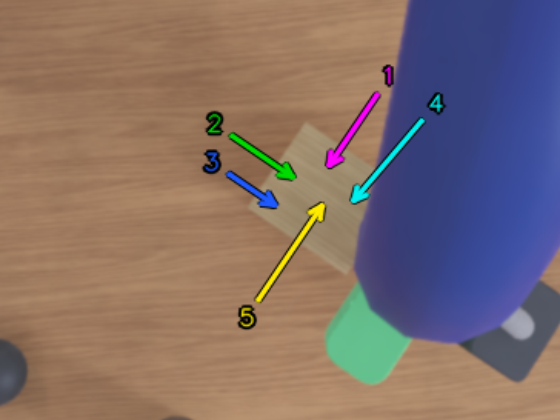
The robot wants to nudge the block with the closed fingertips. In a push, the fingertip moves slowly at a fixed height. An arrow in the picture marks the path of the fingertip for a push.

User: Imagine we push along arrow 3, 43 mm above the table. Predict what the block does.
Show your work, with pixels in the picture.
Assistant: The push goes from [229, 174] to [274, 205].
In the picture, it goes mostly right.
The center of mass is at [325, 199].
The push's line passes below the center of mass.
Pushing right, below the center of mass, turns it counterclockwise.
Answer: It slides, and turns counterclockwise by about 10° (seen from above).
